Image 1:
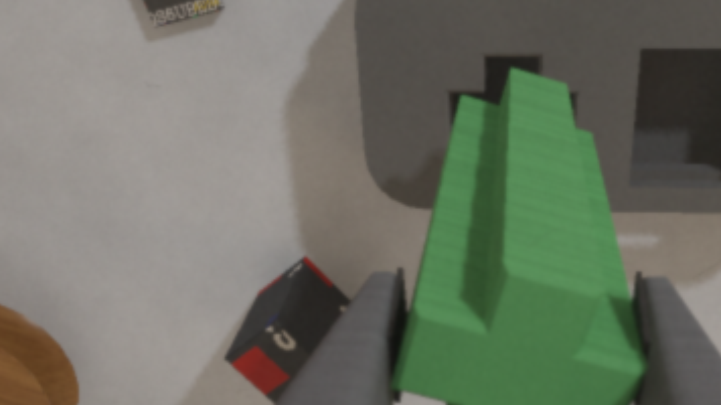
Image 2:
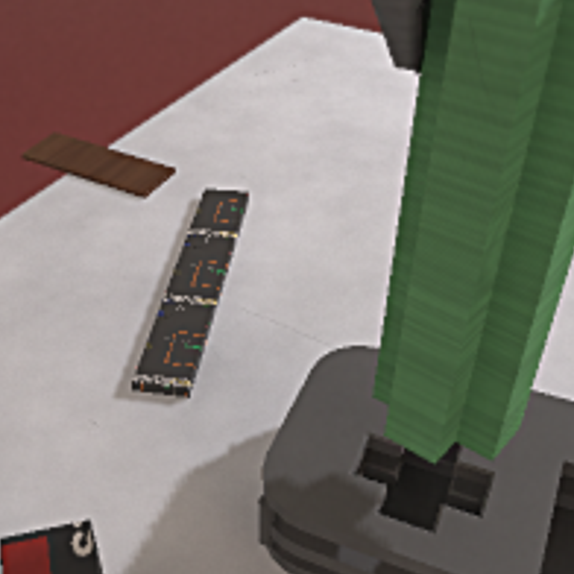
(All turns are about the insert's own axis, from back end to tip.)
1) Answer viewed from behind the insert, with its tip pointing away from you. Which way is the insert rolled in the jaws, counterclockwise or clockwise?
Clockwise

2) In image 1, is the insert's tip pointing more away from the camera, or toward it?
Away
